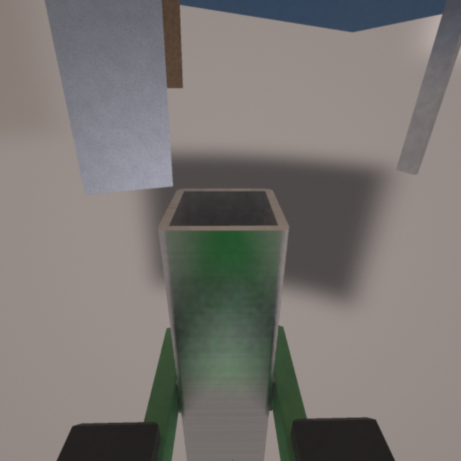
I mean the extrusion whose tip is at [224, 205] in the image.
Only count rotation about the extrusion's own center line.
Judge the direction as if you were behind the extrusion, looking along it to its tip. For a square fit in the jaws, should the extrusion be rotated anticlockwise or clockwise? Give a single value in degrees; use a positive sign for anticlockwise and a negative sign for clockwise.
-0.8
